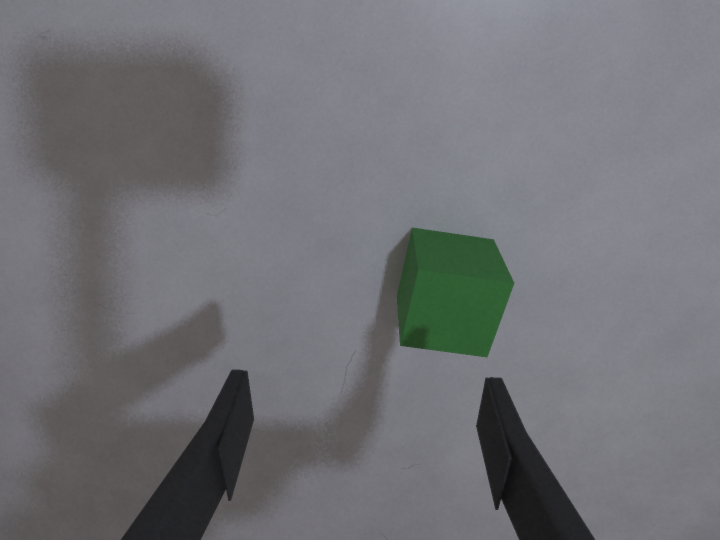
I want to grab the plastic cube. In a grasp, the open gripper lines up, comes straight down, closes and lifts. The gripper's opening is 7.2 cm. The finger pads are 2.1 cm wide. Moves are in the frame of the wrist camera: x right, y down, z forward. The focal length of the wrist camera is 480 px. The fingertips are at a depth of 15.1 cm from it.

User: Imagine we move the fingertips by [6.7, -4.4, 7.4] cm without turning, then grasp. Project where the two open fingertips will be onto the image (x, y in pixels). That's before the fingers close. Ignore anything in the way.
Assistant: [429, 260] and [584, 264]

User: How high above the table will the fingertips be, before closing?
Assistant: 0.9 cm

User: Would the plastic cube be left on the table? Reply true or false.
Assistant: true

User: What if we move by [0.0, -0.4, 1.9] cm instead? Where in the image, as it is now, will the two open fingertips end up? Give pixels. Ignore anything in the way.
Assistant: [263, 370] and [467, 376]

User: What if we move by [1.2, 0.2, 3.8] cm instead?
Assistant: [302, 375] and [486, 380]
